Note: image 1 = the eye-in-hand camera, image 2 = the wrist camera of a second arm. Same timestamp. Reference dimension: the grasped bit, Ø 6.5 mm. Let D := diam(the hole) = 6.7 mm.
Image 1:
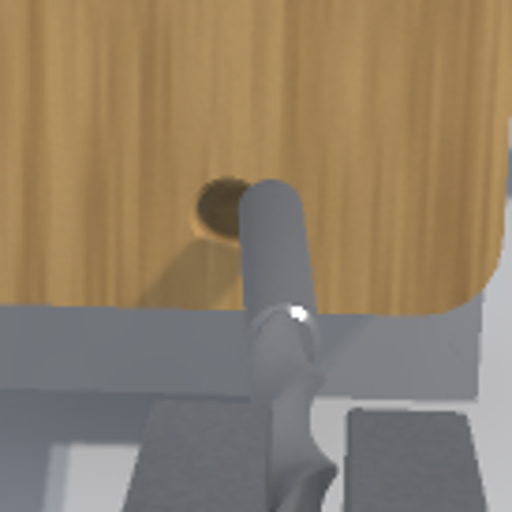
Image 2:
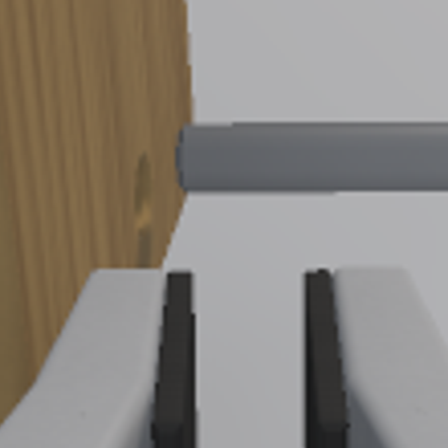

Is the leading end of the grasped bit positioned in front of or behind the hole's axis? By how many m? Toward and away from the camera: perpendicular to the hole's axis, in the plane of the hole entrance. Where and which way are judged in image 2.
0.0029 m behind

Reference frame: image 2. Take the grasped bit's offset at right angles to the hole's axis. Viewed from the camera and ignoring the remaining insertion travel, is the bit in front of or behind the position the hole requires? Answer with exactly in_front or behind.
behind

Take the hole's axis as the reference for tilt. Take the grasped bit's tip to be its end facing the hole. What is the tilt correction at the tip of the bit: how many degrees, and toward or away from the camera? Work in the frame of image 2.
2° away from the camera

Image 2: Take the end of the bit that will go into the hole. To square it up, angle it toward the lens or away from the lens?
Away from the lens

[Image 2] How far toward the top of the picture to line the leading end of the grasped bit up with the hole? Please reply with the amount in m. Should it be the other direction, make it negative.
-0.0036

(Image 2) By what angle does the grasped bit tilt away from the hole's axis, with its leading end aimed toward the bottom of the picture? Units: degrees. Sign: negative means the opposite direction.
+1
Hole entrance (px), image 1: (228, 215)
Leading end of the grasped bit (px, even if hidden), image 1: (270, 207)
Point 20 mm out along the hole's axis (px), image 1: (222, 290)
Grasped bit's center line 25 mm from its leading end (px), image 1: (280, 305)
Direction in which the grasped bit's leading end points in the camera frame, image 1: [-0.01, -0.32, 0.95]
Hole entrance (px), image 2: (143, 196)
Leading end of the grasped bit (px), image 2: (179, 158)
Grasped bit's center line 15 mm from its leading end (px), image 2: (340, 157)
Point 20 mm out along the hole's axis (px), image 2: (361, 199)
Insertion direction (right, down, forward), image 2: [-0.99, -0.01, 0.13]
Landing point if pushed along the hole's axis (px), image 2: (150, 157)
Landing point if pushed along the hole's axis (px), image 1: (270, 198)

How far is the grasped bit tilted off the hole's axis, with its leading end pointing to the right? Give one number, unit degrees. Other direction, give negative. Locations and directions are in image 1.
-2

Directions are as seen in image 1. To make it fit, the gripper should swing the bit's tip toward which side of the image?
Right
